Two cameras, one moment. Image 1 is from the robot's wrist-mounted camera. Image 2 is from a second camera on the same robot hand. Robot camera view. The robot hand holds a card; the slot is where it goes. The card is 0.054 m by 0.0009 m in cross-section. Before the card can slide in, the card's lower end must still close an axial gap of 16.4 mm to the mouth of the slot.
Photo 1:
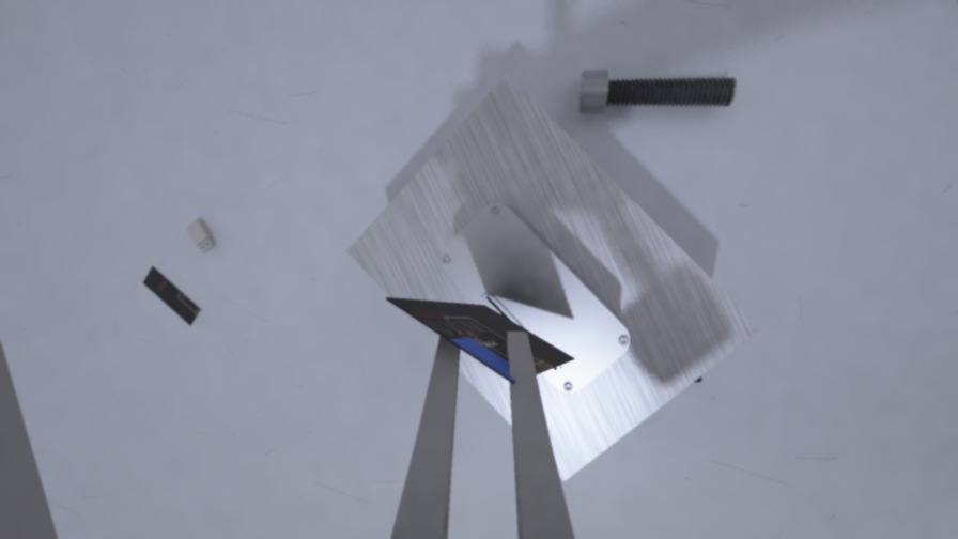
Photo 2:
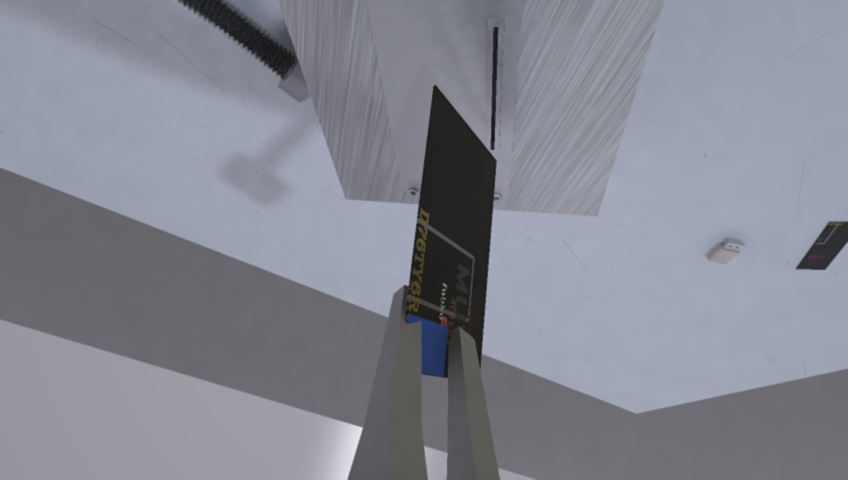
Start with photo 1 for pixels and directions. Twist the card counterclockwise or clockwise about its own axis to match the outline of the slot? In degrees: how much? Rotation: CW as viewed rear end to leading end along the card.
clockwise, 20°
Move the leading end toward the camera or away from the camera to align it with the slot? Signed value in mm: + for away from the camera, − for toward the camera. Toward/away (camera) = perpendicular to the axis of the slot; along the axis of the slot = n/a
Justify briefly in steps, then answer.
Photo 1: leading end at (527, 330), slot at (521, 333)
Photo 2: leading end at (469, 127), slot at (493, 95)
Let g be the gap along the axis, d the offset away from photo 1's camera, and s the offset to the right in photo 1
s ≈ 2.5 mm
In photo 1 it looks -2.1 mm out along the axis: 0.29 g + 0.96 d - 0.02 s = -2.1
In photo 2 it looks 11.4 mm out along the axis: 0.62 g - 0.42 d - 0.66 s = 11.4
Solving: g = 16.3 mm, d = -7.1 mm
Answer: 7.1
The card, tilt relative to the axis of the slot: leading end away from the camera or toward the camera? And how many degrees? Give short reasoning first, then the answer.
Leading end at (527, 330)
50 mm back along its center line: (488, 333)
If it were straight, that would be at (516, 364)
The difference has a component of 17.0 px toward the camera
At about 2.41 px/mm, that's 17.0 / 2.41 = 7.1 mm
Its rear end leans asin(7.1 / 50) = 8° that way, so its leading end points away from the camera
Answer: away, 8°
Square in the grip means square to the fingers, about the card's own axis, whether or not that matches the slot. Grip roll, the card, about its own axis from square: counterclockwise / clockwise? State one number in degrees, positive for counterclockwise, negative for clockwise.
-29
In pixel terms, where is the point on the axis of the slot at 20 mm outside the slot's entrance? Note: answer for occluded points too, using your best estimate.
(517, 344)
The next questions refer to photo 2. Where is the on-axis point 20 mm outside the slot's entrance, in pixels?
(489, 133)
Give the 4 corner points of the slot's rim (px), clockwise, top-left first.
(493, 28), (498, 28), (494, 148), (490, 148)
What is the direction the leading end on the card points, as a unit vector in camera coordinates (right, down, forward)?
[0.11, -0.95, 0.28]
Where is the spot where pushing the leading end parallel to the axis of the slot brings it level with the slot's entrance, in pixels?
(473, 97)
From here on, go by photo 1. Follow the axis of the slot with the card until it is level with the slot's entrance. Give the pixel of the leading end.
(529, 322)
